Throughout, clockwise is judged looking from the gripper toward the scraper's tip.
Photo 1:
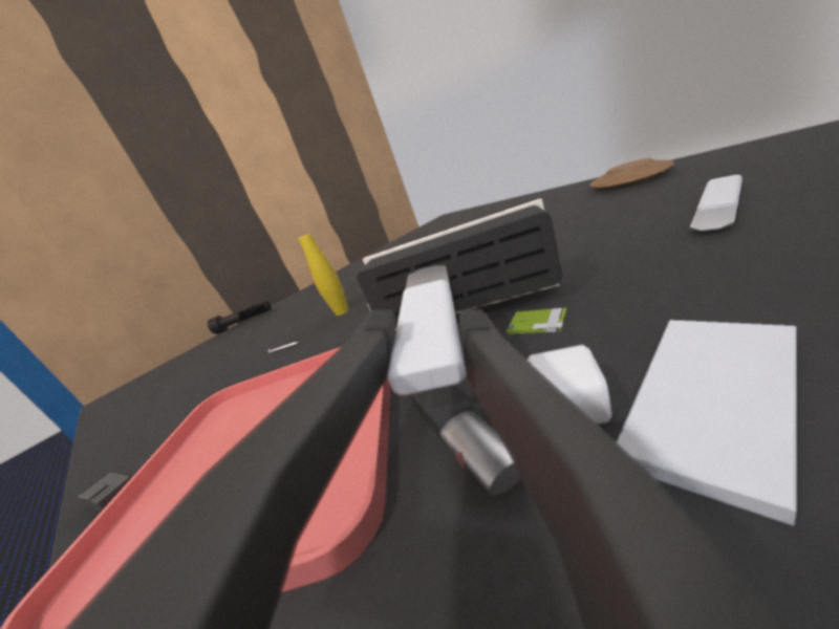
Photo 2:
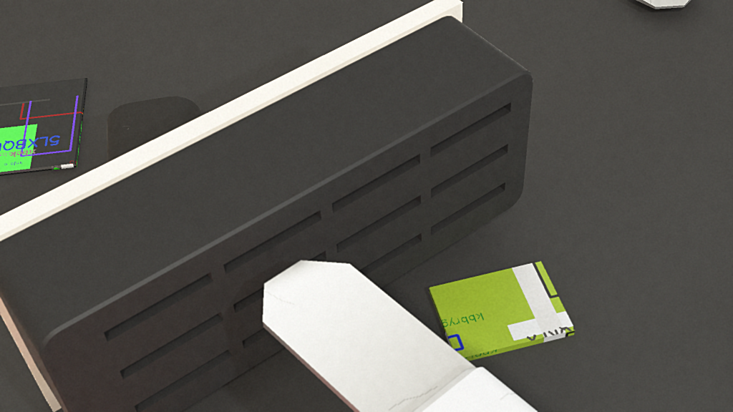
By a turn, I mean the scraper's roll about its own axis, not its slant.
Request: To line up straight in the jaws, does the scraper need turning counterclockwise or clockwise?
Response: Clockwise
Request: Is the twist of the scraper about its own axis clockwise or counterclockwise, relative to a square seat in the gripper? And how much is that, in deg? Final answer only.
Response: Counterclockwise, 15°
